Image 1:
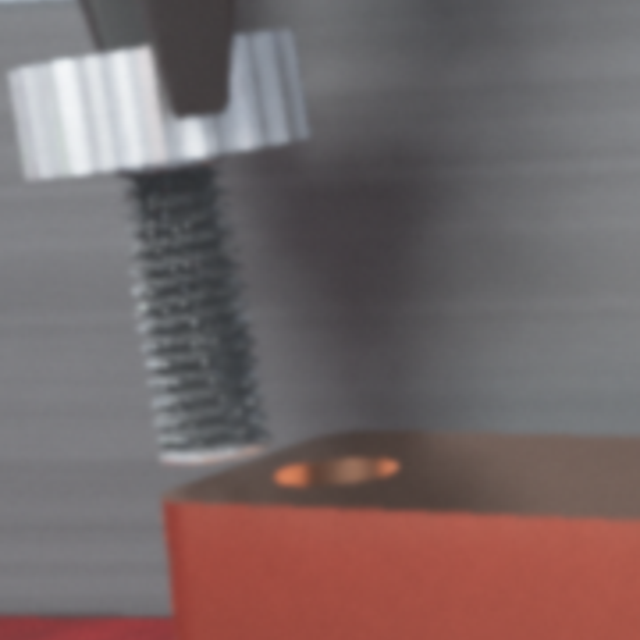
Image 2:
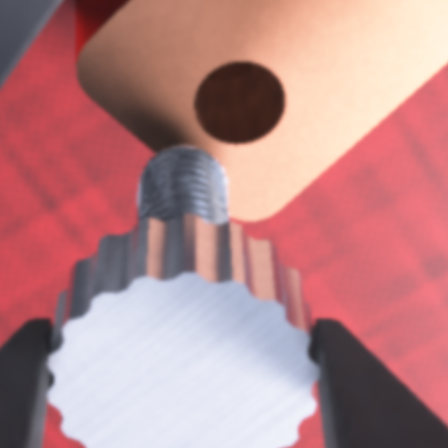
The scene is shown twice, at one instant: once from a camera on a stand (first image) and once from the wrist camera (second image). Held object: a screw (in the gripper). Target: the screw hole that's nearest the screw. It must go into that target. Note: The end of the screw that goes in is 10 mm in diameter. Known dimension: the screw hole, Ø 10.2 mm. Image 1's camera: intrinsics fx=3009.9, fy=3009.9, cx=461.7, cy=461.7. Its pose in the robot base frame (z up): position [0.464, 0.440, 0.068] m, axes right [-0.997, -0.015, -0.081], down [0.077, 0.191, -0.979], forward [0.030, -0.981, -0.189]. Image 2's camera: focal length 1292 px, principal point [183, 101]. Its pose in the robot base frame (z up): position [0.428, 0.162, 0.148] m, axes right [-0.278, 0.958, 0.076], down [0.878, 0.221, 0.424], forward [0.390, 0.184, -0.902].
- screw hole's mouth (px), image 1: [335, 471]
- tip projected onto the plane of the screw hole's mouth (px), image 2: [182, 175]
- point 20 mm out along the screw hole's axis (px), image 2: [264, 192]
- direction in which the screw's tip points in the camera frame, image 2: [0.00, -0.47, 0.88]
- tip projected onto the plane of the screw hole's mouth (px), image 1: [218, 472]
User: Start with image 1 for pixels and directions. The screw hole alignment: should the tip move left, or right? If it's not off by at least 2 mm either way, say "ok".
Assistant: right
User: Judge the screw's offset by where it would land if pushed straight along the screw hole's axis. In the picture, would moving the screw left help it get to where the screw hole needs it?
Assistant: No
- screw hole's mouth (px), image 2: [240, 103]
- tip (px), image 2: [183, 181]
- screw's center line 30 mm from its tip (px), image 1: [160, 99]
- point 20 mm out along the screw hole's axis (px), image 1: [313, 232]
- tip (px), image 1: [216, 454]
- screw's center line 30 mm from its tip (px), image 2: [183, 355]
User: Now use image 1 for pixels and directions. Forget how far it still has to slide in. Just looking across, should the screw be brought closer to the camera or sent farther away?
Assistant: closer
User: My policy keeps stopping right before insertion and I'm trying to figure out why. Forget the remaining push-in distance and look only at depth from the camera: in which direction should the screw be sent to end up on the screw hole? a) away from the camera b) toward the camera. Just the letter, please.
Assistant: b
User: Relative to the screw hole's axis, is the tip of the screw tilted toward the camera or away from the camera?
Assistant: toward
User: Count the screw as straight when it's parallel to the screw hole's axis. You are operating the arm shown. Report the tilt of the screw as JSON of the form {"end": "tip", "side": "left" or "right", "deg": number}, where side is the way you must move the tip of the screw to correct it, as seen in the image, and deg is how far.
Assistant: {"end": "tip", "side": "left", "deg": 3}
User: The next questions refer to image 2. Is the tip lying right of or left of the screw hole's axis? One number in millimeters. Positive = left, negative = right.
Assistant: 7.9
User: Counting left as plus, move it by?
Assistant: -7.9 mm
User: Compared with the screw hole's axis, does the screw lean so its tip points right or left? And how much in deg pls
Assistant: right, 5°
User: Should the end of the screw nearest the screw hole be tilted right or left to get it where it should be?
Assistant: left
